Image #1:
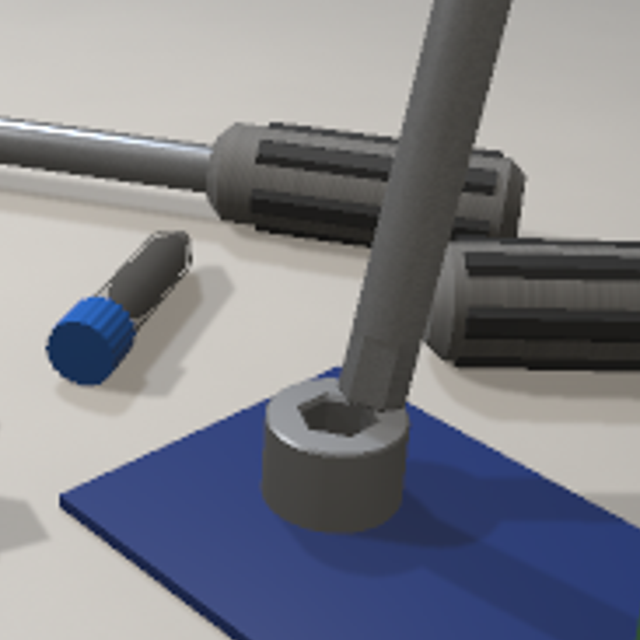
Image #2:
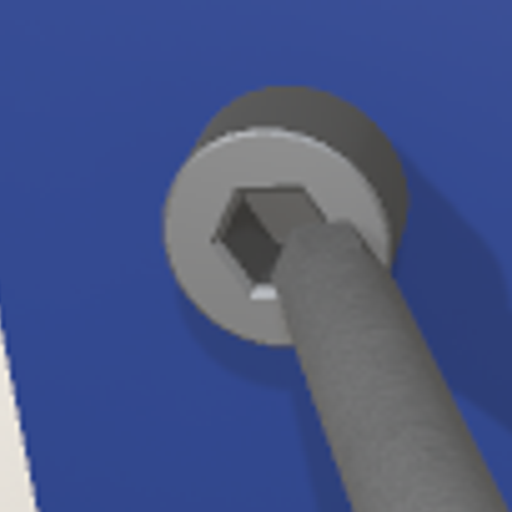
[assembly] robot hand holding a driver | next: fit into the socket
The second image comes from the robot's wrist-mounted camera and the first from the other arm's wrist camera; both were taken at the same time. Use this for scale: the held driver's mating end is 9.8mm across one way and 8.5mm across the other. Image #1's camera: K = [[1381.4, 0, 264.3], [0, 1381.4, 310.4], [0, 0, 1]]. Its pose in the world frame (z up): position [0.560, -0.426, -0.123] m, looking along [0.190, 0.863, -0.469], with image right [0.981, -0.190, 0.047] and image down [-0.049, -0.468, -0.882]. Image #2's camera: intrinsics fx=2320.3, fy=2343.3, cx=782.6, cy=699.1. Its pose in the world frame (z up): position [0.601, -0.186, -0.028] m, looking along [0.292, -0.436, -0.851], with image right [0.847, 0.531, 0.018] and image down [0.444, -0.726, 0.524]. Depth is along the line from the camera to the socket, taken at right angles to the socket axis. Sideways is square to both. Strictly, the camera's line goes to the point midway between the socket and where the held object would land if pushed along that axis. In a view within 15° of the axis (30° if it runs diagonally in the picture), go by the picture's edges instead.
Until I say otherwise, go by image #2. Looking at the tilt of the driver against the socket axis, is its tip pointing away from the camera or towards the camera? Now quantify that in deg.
Away, 10°

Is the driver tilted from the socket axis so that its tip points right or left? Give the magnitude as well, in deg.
Left, 13°

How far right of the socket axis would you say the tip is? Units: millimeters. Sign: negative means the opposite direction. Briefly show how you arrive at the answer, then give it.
Tip at (325, 268), socket at (276, 242)
Gap along the axis ≈ 1.3 mm
Pushed straight in, it lands at (328, 262)
Its miss has a component of 55.2 px right
Scale that way ≈ 11.75 px/mm
Offset = 55.2 / 11.75 = 4.7 mm
Answer: 4.7

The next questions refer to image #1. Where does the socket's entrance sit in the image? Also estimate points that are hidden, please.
(337, 414)

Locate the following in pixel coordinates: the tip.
(369, 401)

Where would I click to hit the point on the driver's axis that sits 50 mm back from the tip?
(462, 42)

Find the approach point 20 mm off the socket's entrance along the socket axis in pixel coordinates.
(348, 284)

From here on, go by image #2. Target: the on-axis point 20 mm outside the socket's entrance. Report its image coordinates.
(235, 332)

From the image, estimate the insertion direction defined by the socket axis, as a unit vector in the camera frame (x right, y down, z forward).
[-0.02, -0.52, 0.85]

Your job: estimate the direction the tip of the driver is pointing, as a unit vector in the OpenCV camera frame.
[-0.30, -0.46, 0.84]

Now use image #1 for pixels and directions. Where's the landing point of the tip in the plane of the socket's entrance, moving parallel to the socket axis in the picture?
(369, 409)

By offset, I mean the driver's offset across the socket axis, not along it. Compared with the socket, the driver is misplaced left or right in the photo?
Right

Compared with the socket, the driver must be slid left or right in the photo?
Left
